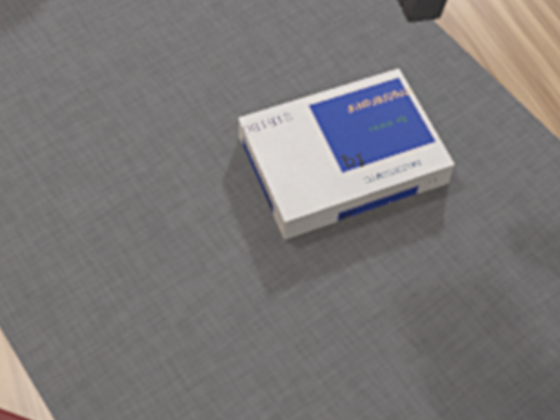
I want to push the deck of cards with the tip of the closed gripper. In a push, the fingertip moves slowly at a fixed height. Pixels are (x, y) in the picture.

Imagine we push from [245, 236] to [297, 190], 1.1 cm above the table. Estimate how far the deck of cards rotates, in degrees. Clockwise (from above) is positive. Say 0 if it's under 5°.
0
